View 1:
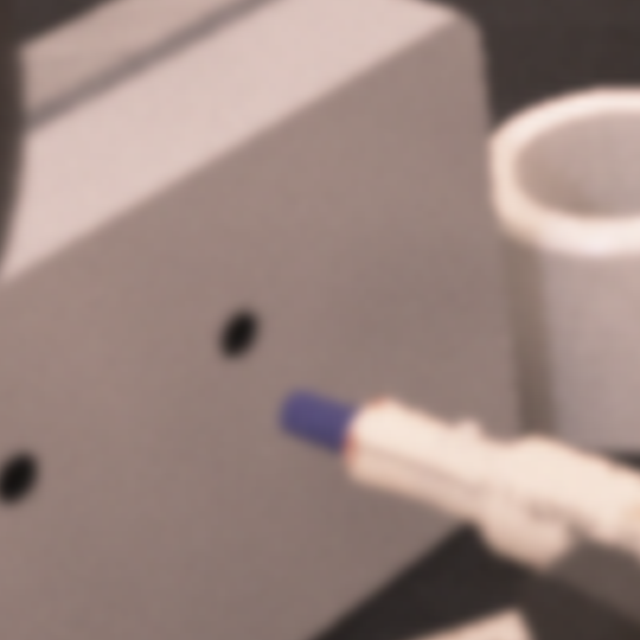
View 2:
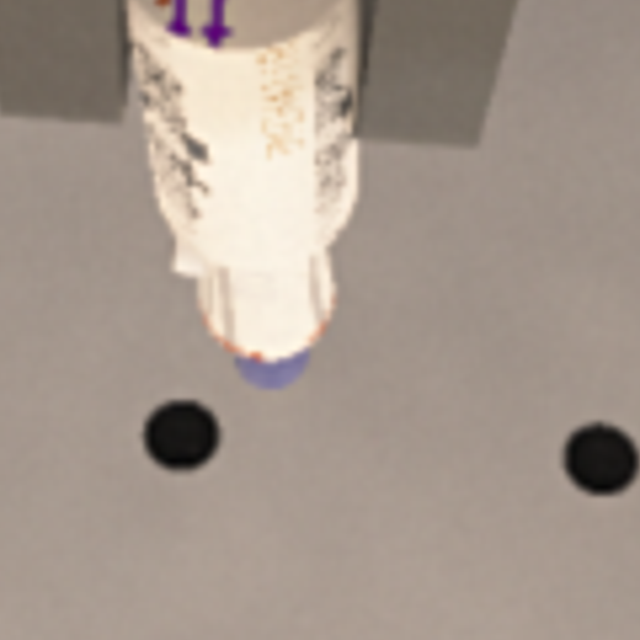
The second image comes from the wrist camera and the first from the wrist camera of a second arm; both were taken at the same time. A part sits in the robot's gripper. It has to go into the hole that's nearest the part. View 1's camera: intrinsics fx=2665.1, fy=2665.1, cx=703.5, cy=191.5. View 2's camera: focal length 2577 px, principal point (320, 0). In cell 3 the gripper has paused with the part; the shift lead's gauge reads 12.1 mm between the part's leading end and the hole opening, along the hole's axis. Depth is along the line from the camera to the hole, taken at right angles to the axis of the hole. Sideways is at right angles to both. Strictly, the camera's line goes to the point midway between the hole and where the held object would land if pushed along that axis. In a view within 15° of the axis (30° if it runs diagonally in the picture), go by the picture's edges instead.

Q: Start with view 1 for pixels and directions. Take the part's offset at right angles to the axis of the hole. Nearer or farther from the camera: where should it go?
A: farther
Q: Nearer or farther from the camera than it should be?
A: nearer
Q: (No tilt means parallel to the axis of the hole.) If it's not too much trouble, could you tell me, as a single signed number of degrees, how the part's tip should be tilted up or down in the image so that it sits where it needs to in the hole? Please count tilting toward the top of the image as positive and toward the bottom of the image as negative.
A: +5°
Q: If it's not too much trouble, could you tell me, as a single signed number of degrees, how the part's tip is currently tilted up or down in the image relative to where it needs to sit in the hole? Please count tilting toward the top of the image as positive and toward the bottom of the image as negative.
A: -5°
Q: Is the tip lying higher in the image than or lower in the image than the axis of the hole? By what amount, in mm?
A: lower, 3.7 mm
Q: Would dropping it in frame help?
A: No
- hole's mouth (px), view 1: (239, 334)
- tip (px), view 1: (295, 412)
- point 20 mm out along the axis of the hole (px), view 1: (406, 416)
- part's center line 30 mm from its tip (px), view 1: (578, 516)
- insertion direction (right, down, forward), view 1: [-0.78, -0.30, 0.55]
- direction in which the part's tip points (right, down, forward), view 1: [-0.80, -0.22, 0.56]
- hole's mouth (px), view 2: (181, 435)
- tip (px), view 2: (271, 354)
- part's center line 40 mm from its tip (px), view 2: (244, 20)
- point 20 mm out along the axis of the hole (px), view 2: (178, 286)
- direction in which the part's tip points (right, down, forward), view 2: [0.01, 0.46, 0.89]
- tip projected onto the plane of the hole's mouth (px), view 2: (266, 440)
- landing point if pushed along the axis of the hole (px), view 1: (196, 362)
